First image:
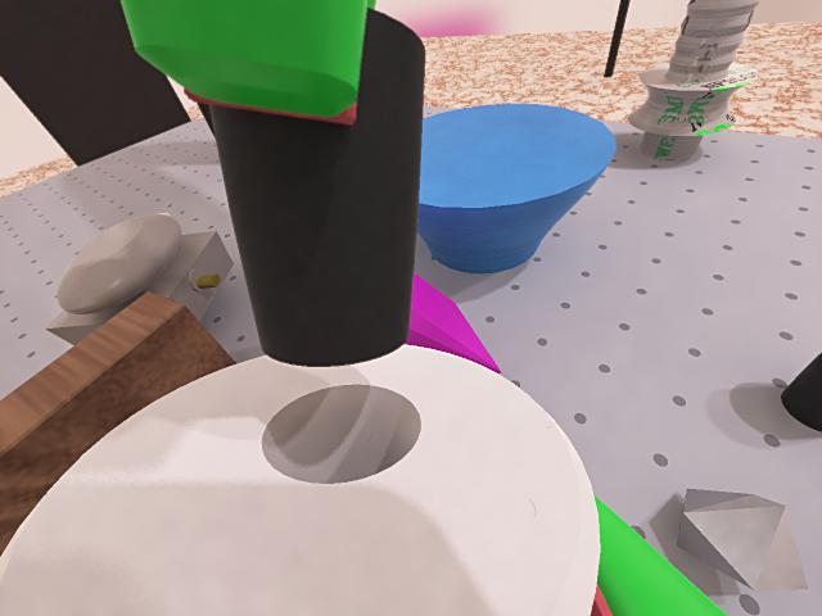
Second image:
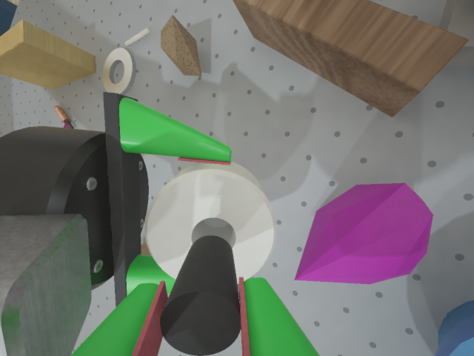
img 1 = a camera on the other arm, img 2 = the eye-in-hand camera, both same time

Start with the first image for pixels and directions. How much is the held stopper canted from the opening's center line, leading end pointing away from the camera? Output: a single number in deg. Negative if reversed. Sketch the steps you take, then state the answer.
If it were straight, the held stopper would be seen about 69° from end-on
It's seen about 69° from end-on
Its tail end leans 69 - 69 = 0°
Answer: 0
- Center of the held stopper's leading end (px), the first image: [337, 334]
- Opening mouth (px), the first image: [344, 423]
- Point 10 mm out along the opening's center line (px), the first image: [338, 341]
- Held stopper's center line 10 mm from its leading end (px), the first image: [331, 235]
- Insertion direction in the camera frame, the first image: [0.00, 0.95, 0.30]
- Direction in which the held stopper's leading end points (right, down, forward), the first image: [0.00, 0.95, 0.30]
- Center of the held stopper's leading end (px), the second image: [211, 255]
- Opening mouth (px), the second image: [213, 238]
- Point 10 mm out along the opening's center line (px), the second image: [211, 253]
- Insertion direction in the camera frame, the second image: [-0.04, -0.24, 0.97]
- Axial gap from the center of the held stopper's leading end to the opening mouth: 10.8 mm
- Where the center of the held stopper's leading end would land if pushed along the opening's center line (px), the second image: [213, 237]
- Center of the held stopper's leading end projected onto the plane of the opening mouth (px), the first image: [344, 423]
